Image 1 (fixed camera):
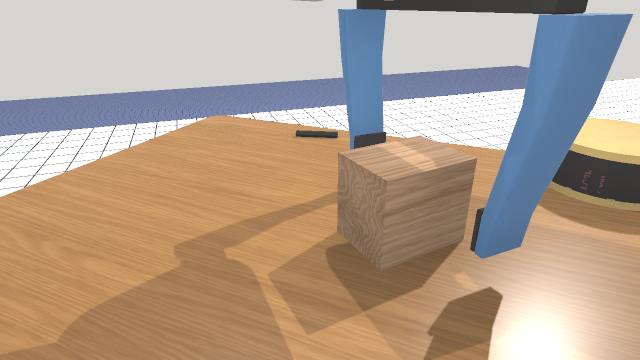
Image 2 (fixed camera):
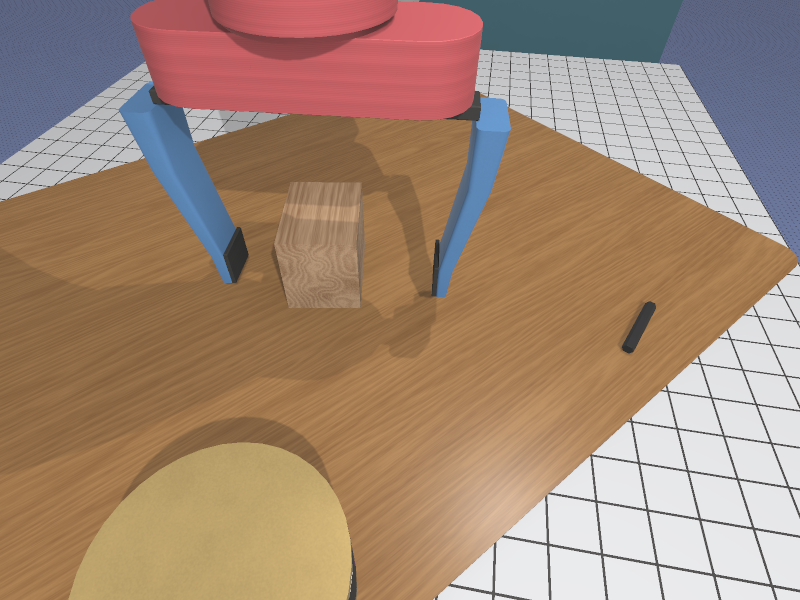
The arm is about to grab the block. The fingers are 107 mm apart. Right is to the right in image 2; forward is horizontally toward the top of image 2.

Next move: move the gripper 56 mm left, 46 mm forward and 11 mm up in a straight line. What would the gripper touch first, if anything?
The block
